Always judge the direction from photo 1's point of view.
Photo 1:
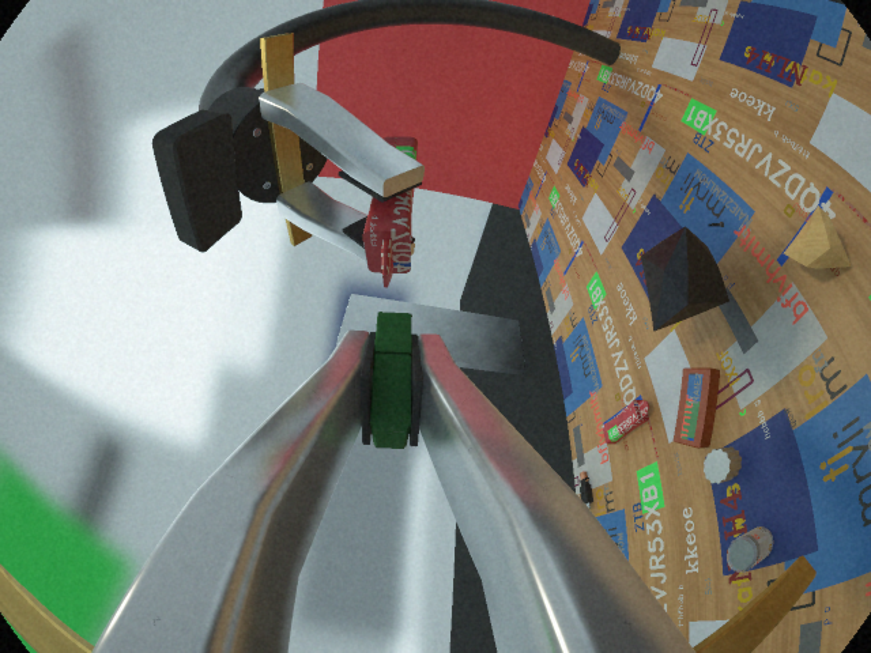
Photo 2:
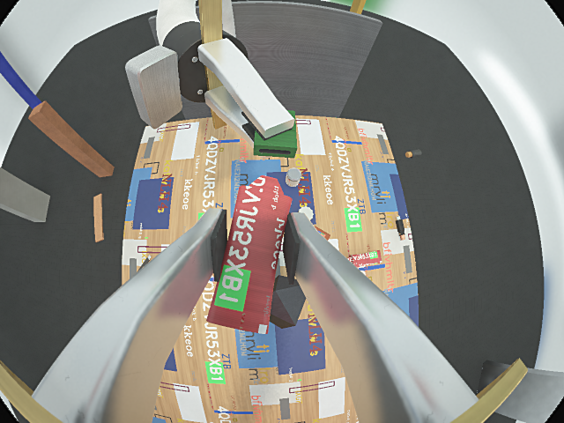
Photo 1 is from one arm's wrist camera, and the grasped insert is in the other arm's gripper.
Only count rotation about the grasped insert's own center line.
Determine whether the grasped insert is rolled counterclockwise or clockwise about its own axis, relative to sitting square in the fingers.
counterclockwise

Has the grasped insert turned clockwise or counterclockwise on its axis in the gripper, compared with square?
counterclockwise
